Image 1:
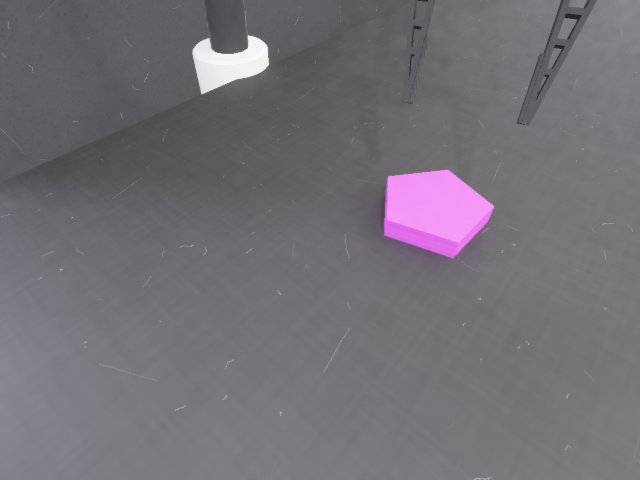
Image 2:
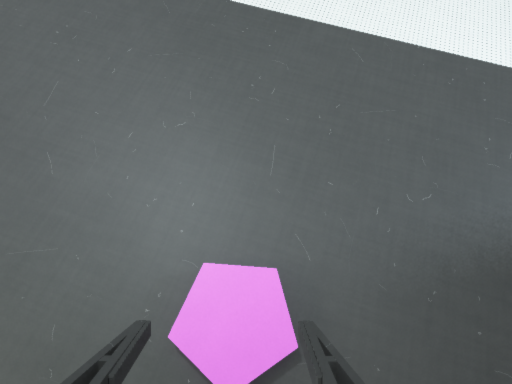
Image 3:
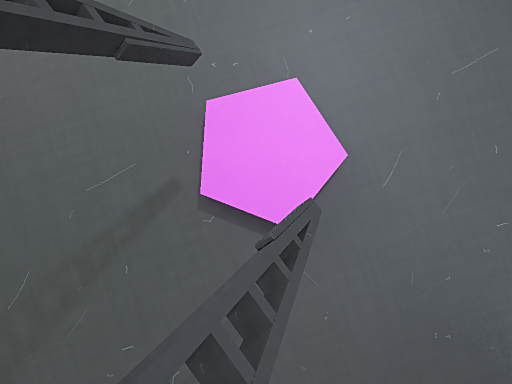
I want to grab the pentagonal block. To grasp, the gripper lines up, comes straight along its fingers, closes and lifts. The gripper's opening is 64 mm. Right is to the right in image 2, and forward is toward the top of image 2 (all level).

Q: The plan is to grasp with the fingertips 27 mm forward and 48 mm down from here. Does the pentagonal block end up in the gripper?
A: No
